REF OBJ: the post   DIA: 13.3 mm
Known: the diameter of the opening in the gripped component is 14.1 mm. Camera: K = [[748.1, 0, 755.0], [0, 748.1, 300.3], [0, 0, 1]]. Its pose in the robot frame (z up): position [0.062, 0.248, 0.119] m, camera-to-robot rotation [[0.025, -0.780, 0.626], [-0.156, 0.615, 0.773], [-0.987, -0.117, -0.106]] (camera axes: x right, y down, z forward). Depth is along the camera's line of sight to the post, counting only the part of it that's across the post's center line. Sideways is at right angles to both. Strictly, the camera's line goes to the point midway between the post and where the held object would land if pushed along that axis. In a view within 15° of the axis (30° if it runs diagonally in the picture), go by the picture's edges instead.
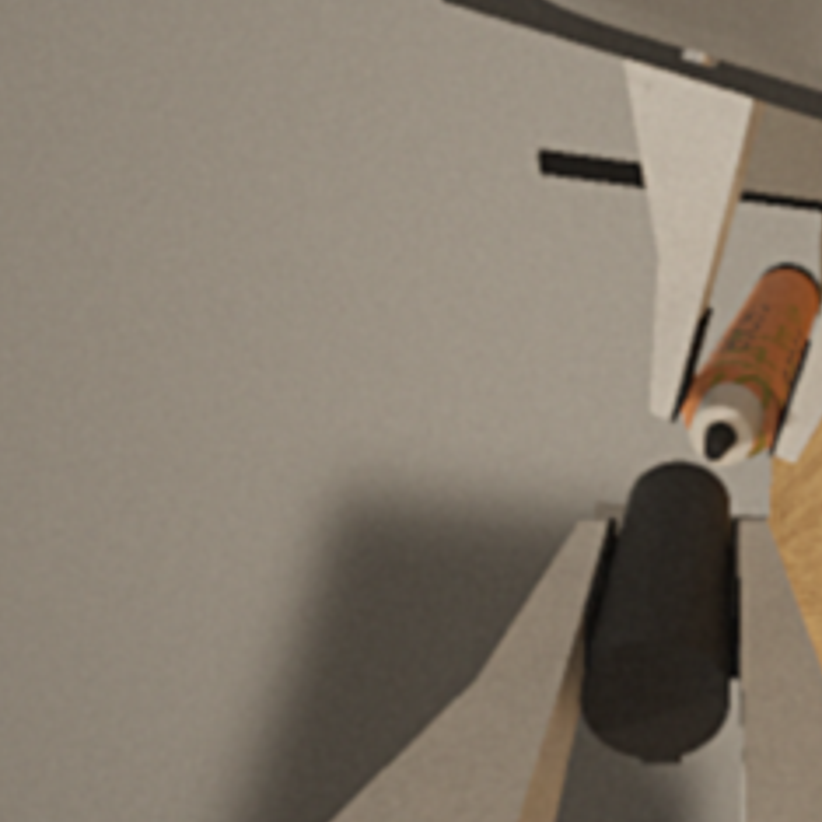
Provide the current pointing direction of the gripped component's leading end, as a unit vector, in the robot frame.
[0.83, 0.56, -0.04]
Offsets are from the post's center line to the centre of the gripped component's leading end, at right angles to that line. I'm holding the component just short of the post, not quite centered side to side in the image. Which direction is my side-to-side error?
Leftward.
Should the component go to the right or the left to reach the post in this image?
The right
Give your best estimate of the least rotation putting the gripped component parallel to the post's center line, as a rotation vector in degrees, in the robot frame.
[-6, 10, -1]
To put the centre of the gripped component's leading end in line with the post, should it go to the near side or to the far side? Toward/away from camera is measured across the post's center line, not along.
Near side
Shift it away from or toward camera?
Toward
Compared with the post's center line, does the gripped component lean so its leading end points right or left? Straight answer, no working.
Left
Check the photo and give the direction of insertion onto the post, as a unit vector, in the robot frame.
[0.81, 0.53, -0.24]
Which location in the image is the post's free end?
[713, 452]
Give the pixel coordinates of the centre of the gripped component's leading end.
[679, 505]
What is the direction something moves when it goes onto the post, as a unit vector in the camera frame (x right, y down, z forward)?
[0.17, -0.28, 0.94]
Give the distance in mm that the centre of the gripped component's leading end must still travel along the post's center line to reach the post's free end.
12.9 mm
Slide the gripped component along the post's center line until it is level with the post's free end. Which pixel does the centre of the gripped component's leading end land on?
[698, 467]
